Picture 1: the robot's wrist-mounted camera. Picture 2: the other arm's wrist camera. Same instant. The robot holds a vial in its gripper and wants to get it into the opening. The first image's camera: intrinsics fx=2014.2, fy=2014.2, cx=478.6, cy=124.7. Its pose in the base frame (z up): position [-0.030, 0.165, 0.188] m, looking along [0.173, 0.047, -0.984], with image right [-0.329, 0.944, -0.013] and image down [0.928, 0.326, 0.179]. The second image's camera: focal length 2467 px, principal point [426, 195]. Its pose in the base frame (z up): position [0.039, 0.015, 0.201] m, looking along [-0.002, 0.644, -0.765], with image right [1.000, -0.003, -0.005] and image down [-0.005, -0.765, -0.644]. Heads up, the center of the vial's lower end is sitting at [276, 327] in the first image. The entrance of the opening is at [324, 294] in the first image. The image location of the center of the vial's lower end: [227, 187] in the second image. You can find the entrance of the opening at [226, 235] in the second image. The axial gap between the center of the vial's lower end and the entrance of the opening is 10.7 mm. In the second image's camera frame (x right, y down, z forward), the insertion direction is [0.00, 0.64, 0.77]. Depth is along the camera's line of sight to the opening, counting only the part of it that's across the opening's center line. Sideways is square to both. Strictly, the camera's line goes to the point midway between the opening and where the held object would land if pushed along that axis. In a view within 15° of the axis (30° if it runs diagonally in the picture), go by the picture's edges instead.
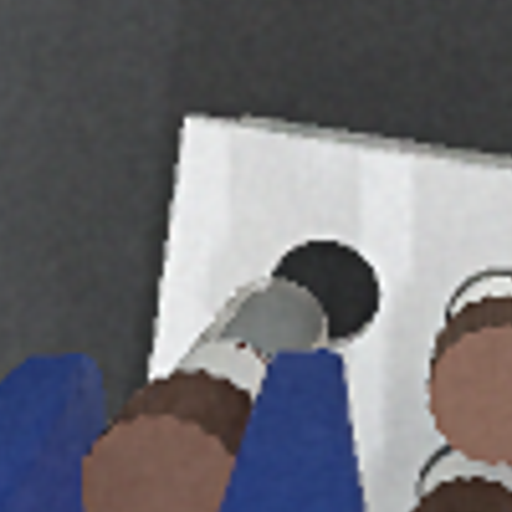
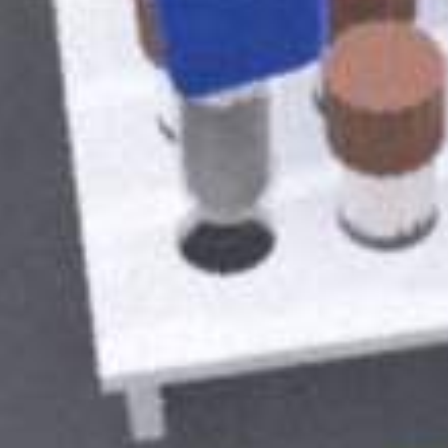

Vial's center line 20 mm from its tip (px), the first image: [221, 408]
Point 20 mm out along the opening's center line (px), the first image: [301, 361]
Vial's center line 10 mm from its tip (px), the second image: [225, 121]
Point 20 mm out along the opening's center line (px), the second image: [211, 96]
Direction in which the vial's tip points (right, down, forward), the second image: [-0.05, 0.58, 0.81]
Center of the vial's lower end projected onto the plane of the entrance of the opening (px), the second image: [234, 258]
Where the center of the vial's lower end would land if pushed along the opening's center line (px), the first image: [289, 293]

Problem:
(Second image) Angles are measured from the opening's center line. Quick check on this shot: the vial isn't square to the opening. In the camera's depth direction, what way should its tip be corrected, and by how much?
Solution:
Toward the camera, 5°

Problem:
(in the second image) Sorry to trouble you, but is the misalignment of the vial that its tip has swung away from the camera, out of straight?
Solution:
Yes

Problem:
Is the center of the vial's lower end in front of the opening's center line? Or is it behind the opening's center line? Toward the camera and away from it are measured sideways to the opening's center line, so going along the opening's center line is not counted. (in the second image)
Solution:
In front

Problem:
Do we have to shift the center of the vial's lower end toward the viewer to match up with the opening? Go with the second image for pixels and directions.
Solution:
No

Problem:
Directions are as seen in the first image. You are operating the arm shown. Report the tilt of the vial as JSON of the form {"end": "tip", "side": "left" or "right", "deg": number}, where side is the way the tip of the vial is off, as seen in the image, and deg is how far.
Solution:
{"end": "tip", "side": "right", "deg": 4}

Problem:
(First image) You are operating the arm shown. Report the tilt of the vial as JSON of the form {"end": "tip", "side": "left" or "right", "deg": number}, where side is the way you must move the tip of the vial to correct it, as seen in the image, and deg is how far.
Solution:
{"end": "tip", "side": "left", "deg": 4}
